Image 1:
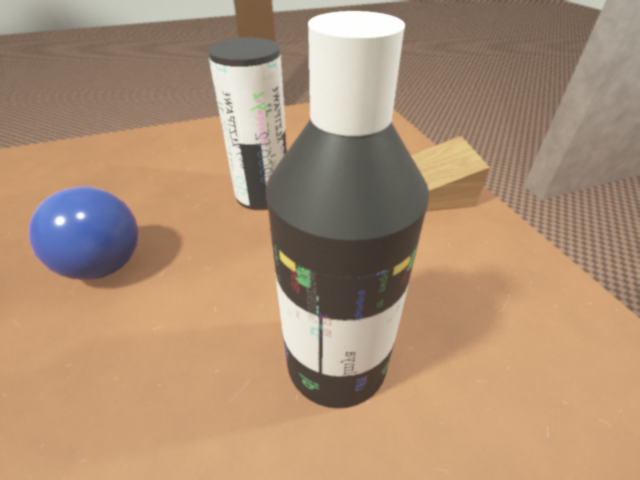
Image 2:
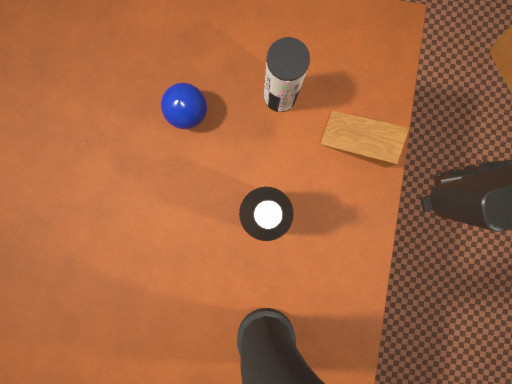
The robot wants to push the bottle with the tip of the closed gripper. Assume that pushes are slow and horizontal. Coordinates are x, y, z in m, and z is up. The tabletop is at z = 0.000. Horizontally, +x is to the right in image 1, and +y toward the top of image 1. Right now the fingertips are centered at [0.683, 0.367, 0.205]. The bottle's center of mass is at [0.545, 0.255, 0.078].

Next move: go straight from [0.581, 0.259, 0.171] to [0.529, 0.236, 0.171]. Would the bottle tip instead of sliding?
Yes.
